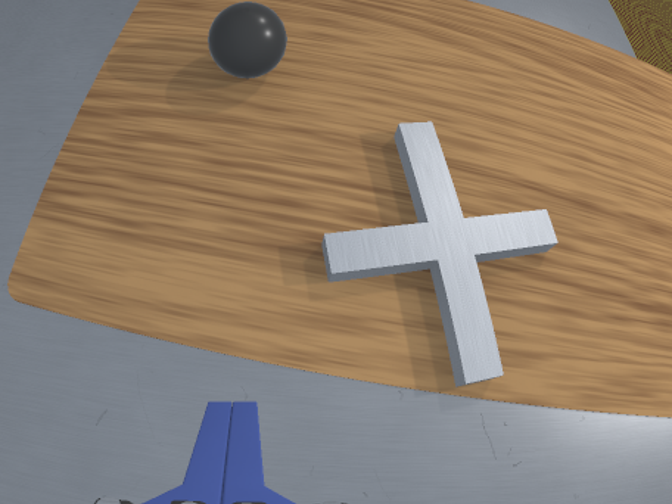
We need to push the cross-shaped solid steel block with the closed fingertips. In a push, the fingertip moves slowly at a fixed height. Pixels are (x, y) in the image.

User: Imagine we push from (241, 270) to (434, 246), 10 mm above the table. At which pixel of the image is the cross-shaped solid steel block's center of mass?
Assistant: (447, 243)

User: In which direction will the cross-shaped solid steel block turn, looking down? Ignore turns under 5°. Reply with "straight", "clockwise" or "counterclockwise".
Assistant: straight
